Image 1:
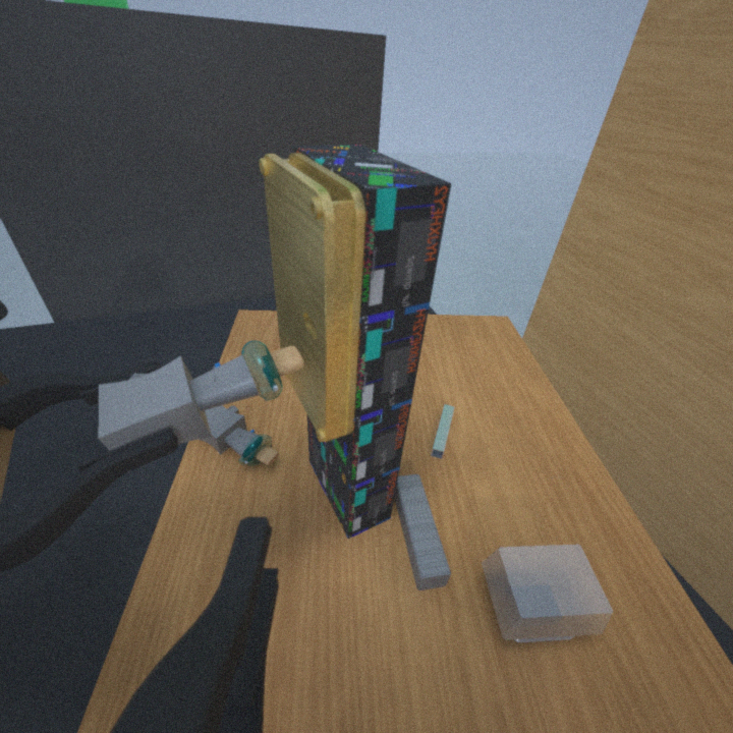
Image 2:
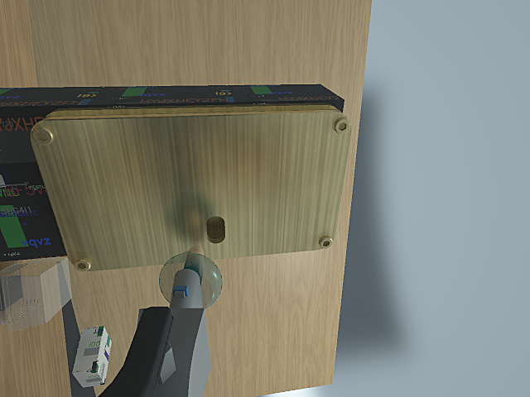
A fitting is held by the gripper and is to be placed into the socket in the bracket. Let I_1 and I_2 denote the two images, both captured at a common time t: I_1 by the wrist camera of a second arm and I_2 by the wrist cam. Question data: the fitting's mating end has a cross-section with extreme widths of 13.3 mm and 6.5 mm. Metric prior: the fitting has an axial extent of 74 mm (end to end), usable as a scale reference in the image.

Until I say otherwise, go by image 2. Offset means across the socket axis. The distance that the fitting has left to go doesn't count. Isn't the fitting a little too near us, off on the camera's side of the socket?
No

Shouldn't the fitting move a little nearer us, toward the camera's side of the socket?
Yes

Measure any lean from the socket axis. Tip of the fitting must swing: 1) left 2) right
1

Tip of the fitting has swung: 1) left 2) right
2

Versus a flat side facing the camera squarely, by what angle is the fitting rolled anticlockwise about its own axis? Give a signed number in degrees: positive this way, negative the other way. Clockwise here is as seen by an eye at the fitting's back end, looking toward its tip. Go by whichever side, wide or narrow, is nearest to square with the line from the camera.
15

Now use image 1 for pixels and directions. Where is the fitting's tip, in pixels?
(299, 355)

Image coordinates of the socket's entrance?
(309, 325)

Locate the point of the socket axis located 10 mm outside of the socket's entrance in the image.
(287, 330)

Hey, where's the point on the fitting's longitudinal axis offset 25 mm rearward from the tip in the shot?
(242, 377)

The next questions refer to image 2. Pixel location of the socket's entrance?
(216, 230)

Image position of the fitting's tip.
(197, 256)

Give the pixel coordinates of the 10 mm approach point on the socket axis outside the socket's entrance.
(217, 243)

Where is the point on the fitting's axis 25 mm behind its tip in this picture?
(187, 298)

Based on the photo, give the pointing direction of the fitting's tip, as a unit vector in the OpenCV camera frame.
[-0.02, -0.49, 0.87]

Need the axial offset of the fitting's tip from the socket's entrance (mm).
8

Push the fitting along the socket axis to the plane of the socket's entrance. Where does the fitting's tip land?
(197, 245)

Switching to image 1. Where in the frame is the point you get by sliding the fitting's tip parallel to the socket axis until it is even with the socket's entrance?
(316, 351)
